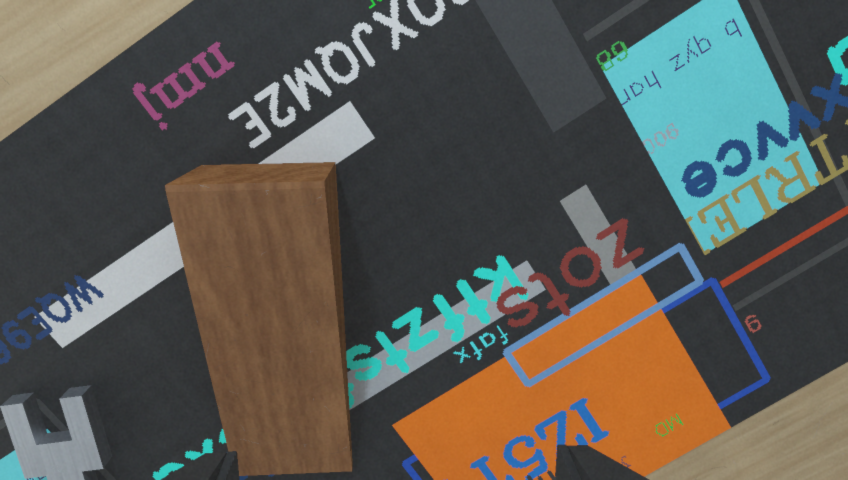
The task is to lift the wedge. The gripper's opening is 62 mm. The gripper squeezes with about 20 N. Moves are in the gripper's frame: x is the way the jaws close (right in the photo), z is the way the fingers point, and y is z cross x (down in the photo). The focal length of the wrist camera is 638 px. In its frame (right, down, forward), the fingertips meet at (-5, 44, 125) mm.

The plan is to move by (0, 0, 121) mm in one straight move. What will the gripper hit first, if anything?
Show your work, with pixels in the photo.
Path of the gripper's tip: (398, 462) to (397, 267)
Height above the table: 107 mm to -14 mm
After 82 mm, a finger hits the wedge at (295, 297).
Answer: The wedge

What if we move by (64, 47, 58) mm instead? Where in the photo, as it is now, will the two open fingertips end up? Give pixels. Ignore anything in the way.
(506, 478) and (705, 473)

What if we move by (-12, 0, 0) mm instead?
(174, 468) and (493, 461)

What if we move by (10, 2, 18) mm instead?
(304, 423) and (580, 418)

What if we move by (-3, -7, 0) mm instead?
(222, 435) and (544, 429)
